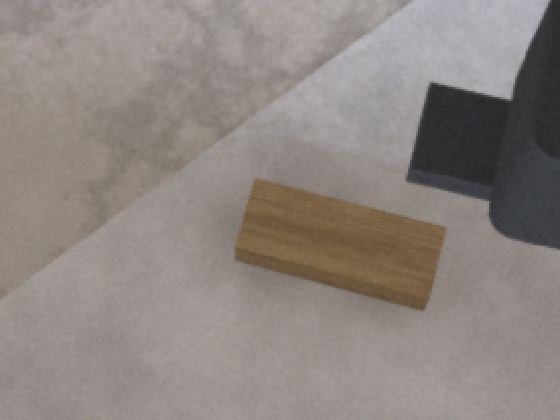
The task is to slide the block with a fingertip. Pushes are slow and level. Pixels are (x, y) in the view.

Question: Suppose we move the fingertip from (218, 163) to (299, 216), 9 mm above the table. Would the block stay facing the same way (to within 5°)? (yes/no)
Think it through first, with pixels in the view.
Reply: In the view, it goes mostly right.
The center of mass is at (338, 244).
The push's line passes through the center of mass.
Pushing right, through the center of mass, slides it with almost no turn.
Answer: yes
